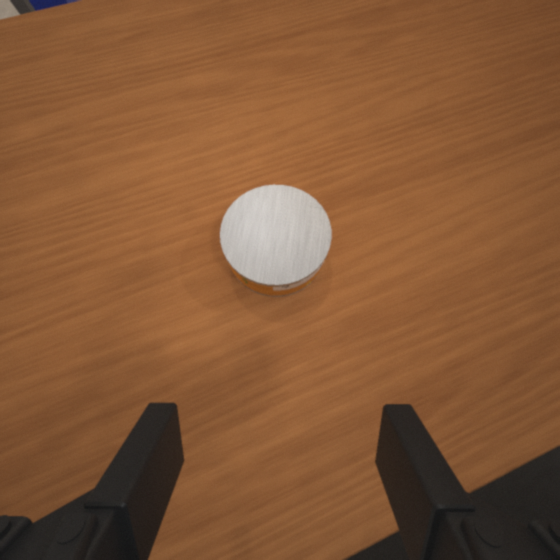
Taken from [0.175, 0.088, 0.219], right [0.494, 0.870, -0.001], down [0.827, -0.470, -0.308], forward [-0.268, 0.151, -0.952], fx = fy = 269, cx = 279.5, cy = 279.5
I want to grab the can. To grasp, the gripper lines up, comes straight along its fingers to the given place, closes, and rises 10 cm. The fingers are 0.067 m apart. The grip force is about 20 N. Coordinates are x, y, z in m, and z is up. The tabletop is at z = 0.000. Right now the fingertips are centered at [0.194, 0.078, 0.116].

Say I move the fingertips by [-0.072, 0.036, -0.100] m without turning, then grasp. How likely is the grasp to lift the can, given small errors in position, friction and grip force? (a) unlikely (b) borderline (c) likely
a

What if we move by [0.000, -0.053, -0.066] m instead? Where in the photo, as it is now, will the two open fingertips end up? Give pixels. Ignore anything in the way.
[132, 459] and [255, 460]

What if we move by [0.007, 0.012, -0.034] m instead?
[236, 415] and [382, 416]

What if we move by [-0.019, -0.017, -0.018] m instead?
[140, 400] and [302, 401]

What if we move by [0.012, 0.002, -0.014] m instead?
[212, 453] and [388, 454]

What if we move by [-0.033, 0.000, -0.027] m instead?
[173, 349] and [316, 350]
